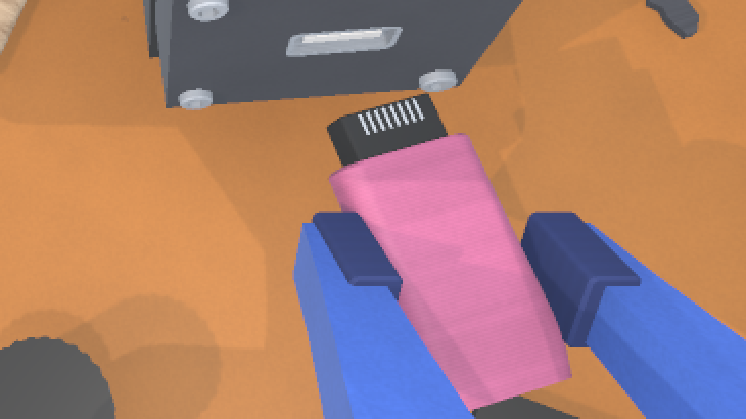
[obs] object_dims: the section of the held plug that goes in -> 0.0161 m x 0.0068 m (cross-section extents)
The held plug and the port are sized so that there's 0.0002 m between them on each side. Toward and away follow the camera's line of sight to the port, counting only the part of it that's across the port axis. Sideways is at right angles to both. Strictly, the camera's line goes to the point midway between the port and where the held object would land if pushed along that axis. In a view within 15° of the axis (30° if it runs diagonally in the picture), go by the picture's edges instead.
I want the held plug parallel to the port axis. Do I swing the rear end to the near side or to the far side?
near side
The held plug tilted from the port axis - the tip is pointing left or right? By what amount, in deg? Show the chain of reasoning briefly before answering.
Tip at (376, 109)
30 mm back along its center line: (456, 287)
If it were straight, that would be at (417, 291)
The difference has a component of 40.4 px right
At about 7.11 px/mm, that's 40.4 / 7.11 = 5.7 mm
Its rear end leans asin(5.7 / 30) = 11° that way, so its tip points left
Answer: left, 11 deg
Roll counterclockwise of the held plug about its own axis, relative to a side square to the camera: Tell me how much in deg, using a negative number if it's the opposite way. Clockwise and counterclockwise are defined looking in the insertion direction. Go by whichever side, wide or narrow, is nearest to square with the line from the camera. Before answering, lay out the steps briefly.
Across its tip, its midline runs from (331, 122) to (419, 97)
Square to the camera, that would run from (328, 126) to (425, 92)
So it's rolled about 28° clockwise
Answer: -28
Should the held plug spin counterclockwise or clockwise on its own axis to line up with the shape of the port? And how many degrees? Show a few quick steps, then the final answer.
Across its tip, its midline runs from (331, 122) to (419, 97)
Matched to the port, that would run from (329, 124) to (423, 95)
So it's rolled about 10° clockwise
Answer: counterclockwise, 10 deg
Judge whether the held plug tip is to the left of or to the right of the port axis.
right
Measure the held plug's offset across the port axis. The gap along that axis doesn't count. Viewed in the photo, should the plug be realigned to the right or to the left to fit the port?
Left
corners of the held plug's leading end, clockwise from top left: (324, 127), (340, 116), (429, 91), (410, 103)
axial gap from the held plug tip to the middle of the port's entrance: 12.7 mm
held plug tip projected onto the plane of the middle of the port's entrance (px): (360, 41)
